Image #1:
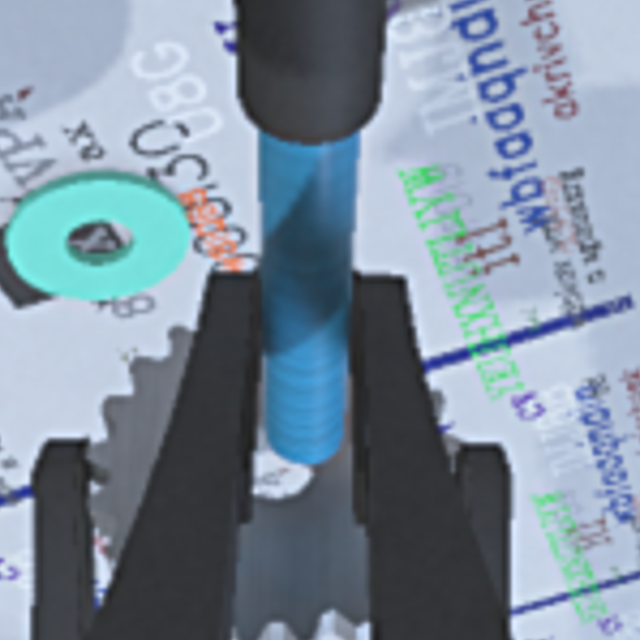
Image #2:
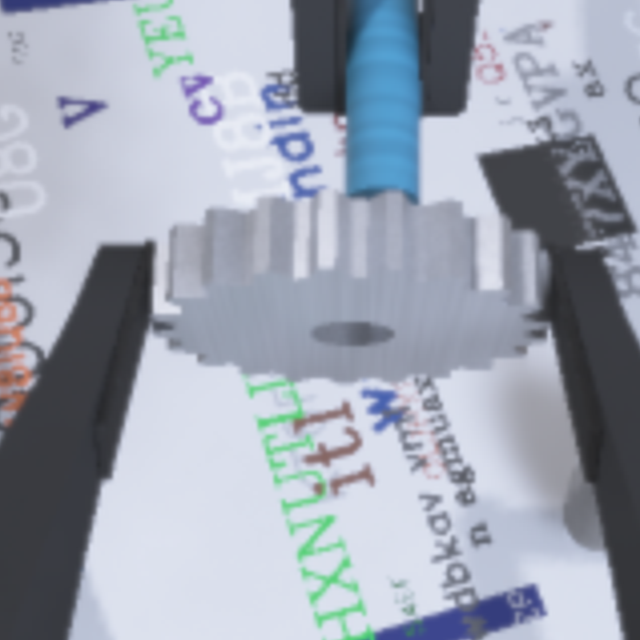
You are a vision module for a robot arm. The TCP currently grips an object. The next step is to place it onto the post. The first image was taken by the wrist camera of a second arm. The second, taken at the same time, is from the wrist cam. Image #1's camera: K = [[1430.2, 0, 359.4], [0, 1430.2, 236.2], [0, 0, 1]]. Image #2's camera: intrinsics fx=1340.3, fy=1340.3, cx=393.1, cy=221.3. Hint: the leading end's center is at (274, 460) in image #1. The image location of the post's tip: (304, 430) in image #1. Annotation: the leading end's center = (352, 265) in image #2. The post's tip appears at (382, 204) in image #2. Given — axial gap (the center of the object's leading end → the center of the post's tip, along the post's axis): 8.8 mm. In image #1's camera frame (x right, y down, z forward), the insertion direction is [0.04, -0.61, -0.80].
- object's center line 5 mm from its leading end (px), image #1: (275, 474)
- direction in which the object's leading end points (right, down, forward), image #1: [0.04, -0.54, -0.84]
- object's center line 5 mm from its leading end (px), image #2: (351, 302)
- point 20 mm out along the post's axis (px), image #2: (382, 346)
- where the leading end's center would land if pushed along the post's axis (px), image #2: (352, 205)
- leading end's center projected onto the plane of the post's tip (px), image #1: (274, 427)
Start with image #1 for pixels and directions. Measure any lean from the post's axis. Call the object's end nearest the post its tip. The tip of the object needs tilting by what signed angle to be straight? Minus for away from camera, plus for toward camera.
-5°
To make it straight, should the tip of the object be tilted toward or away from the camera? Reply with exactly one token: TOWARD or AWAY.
AWAY
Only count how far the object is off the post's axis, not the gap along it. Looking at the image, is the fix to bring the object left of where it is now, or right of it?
The fix is to bring it right.
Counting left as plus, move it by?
-3.9 mm
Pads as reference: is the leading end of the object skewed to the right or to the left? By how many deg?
0 degrees
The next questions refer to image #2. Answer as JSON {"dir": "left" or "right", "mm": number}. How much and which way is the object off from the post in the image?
{"dir": "left", "mm": 3.9}
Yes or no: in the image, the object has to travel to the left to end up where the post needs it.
No
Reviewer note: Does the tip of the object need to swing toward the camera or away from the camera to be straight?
The tip needs to swing 5° away from the camera.
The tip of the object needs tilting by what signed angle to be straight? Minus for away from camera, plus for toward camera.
-5°
